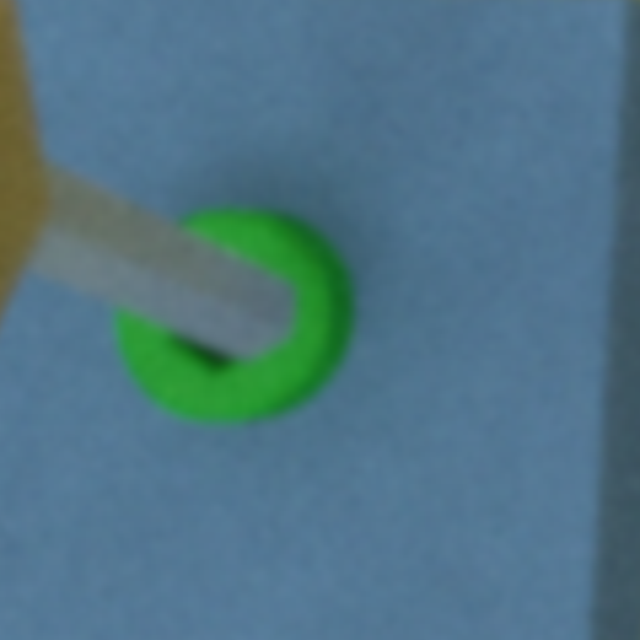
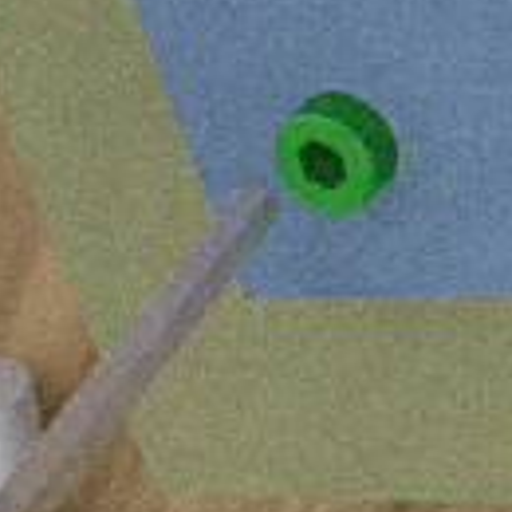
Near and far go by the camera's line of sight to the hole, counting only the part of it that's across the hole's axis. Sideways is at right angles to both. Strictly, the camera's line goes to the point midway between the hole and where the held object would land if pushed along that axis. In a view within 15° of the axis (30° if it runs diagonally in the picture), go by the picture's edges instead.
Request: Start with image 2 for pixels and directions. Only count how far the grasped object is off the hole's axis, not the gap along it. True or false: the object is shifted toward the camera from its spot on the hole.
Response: False

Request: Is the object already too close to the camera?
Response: No

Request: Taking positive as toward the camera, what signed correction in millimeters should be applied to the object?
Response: +2 mm

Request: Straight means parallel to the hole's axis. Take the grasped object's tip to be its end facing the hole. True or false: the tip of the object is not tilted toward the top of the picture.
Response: False

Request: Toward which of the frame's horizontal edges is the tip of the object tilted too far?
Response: Toward the top edge

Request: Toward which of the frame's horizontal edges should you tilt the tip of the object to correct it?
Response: Toward the bottom edge
